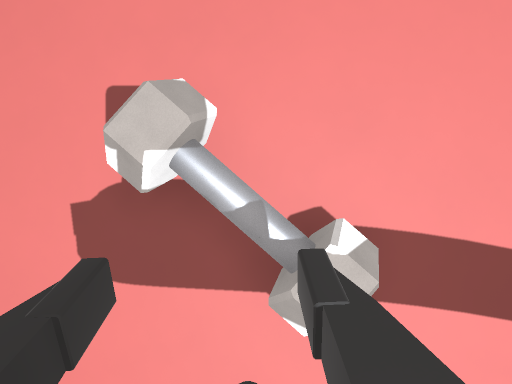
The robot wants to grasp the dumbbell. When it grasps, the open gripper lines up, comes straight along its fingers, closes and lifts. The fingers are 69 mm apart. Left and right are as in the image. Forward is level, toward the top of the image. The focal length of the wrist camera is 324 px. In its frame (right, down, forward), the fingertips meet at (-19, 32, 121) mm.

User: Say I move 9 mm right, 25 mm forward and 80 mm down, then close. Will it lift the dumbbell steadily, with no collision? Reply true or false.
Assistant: false

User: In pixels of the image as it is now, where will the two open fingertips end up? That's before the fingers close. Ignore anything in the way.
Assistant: (184, 210) and (295, 205)

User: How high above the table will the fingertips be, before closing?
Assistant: 32 mm

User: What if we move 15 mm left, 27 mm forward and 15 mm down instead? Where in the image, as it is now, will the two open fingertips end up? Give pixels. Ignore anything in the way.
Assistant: (93, 208) and (256, 201)

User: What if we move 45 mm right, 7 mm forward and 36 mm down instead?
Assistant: (238, 248) and (379, 242)

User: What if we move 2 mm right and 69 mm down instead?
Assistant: (167, 252) and (284, 247)
